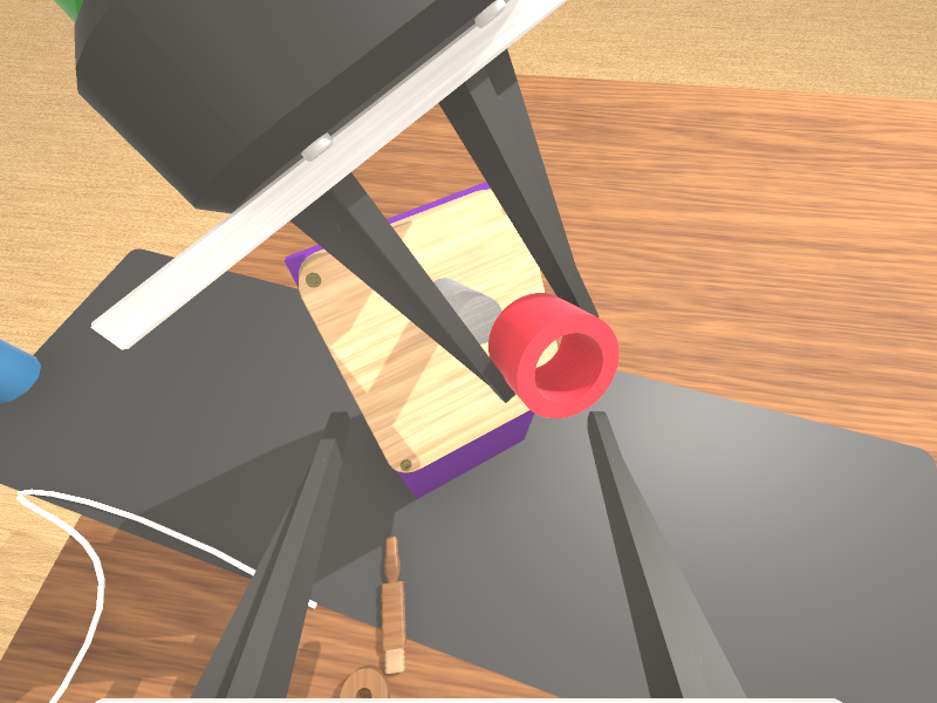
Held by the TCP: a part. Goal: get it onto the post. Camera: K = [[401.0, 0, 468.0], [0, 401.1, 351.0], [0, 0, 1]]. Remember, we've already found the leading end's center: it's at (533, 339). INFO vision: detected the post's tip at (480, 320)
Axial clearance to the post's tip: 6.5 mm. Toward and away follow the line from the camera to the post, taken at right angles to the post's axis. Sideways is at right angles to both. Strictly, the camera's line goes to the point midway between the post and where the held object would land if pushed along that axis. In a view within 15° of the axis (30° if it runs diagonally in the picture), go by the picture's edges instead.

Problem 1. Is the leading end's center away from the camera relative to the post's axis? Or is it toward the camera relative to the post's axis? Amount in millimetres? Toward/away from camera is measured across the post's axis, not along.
Away, 14.1 mm
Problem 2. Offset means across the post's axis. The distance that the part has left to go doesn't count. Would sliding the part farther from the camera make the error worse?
Yes
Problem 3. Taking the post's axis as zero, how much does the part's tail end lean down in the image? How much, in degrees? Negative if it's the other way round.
5.1
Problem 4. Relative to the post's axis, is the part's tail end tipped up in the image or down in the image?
Down
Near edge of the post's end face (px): (460, 309)
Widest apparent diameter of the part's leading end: 97 px
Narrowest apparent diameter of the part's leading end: 80 px
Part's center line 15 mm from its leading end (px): (559, 360)
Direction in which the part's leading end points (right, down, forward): [-0.29, -0.37, 0.88]
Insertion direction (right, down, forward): [-0.37, -0.32, 0.87]
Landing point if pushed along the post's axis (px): (521, 333)
